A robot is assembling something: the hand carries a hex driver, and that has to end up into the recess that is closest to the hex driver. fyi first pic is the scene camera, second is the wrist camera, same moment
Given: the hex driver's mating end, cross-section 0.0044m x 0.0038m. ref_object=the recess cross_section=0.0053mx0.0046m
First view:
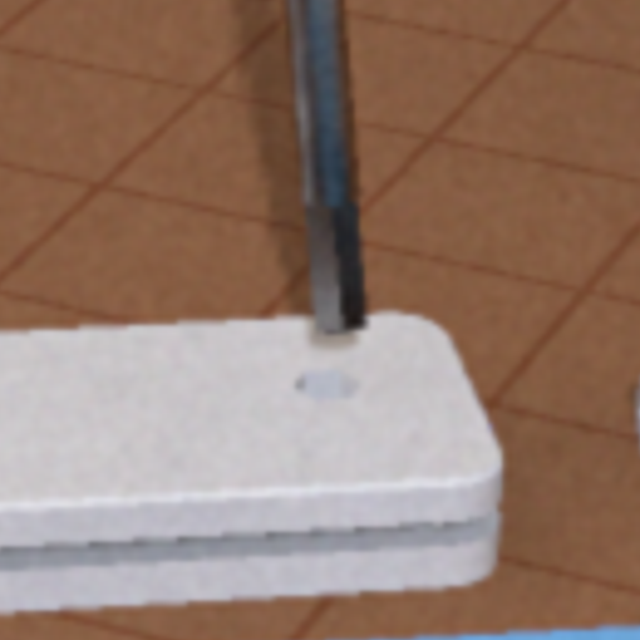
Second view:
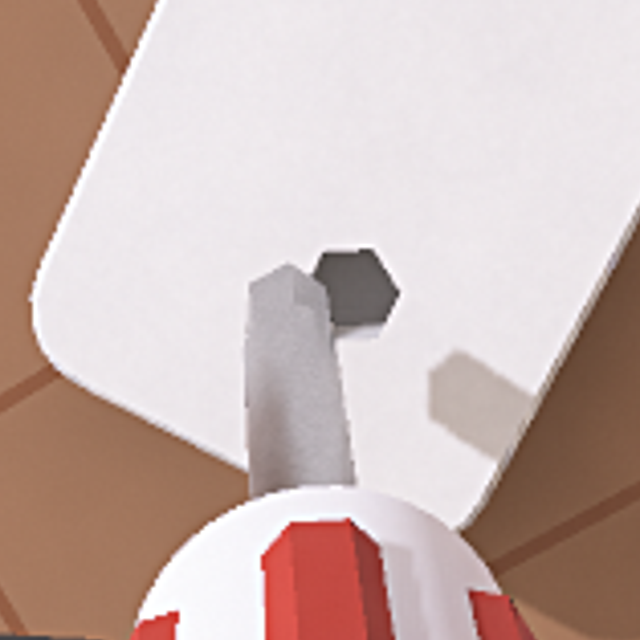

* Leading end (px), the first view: (341, 326)
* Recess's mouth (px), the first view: (327, 385)
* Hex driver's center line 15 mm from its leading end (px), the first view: (325, 131)
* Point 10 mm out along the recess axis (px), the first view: (332, 264)
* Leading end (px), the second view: (285, 306)
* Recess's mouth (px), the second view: (349, 295)
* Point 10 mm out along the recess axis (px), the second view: (321, 341)
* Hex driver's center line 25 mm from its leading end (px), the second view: (297, 428)
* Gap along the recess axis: 6 mm
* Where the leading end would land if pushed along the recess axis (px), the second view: (304, 279)
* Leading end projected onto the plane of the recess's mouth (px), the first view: (338, 400)

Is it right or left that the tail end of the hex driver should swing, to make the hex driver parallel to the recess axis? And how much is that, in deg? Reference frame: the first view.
7° right

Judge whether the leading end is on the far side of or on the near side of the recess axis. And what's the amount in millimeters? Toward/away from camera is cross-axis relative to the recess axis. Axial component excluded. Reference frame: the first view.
2 mm to the near side

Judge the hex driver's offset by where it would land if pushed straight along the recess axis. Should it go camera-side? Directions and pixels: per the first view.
No.

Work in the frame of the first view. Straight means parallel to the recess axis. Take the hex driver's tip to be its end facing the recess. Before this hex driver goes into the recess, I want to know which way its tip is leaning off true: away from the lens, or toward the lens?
Toward the lens

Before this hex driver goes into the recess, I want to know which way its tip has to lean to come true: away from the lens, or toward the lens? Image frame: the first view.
Away from the lens

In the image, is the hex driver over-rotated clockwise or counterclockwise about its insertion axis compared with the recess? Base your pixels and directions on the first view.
counterclockwise

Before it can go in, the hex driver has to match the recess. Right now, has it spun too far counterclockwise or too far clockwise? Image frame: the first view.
counterclockwise

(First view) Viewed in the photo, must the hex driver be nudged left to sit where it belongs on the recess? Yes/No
Yes

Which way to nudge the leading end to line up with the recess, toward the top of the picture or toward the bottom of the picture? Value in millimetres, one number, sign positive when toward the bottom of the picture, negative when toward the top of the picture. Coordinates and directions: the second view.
1
